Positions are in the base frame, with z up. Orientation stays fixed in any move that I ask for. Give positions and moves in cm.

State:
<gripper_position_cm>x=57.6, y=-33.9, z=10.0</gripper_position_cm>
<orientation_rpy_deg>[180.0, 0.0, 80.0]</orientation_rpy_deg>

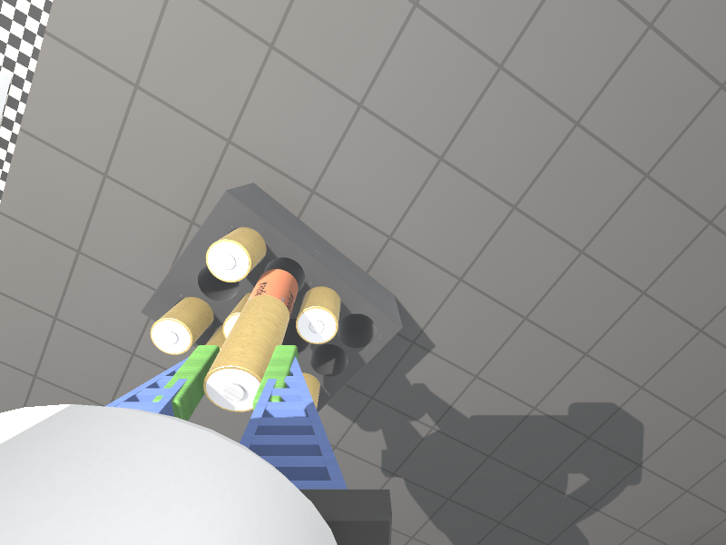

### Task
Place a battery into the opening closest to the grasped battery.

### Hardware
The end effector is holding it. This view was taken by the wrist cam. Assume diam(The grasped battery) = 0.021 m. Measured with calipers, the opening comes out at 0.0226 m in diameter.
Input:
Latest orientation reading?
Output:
[180.0, 0.0, 80.0]
